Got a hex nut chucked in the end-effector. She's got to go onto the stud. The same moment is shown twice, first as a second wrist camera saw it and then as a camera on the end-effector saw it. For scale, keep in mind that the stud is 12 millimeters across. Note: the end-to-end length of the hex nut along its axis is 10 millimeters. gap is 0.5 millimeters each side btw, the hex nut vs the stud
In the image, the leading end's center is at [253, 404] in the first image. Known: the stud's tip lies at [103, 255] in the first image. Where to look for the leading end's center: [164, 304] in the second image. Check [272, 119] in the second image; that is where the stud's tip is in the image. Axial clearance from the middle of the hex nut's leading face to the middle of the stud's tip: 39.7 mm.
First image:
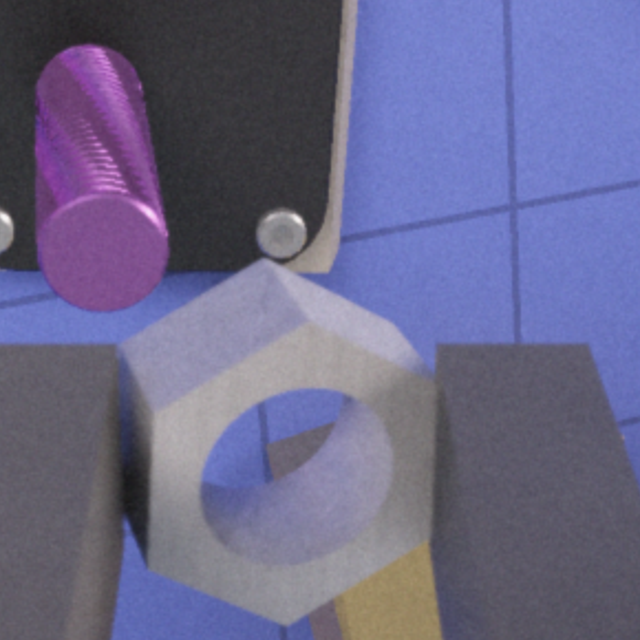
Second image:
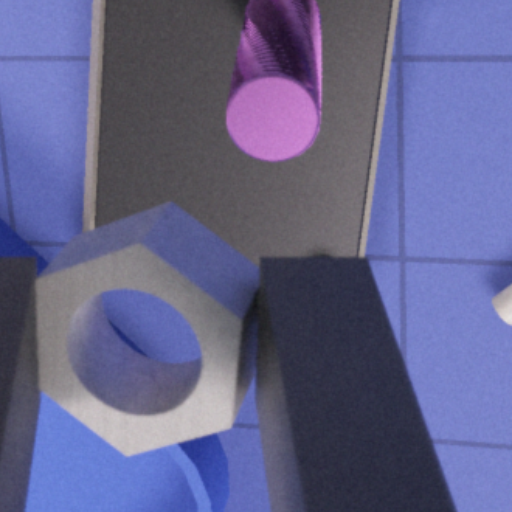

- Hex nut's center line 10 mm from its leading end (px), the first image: [296, 477]
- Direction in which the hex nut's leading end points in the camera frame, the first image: [-0.29, -0.37, 0.88]
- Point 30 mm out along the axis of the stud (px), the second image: [262, 220]
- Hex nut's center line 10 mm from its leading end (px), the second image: [133, 352]
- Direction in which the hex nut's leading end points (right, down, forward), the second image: [0.29, -0.34, 0.89]
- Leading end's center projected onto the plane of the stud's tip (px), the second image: [199, 154]
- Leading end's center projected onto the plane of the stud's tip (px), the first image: [203, 196]
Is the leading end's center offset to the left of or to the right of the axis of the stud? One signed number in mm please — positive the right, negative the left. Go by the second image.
-8.2
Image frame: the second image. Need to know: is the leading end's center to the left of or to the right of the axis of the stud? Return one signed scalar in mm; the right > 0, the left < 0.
-8.2
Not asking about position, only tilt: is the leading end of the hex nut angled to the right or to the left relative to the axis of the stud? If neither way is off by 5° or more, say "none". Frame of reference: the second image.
Right
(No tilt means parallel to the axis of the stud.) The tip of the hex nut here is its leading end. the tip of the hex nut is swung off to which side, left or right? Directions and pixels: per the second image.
right
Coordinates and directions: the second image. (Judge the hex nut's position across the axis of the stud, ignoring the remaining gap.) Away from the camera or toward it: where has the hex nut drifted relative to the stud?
Away from it
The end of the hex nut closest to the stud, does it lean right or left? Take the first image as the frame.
It leans left.
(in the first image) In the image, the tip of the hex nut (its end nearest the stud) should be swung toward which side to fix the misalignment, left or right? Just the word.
right
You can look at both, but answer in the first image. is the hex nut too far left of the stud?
no
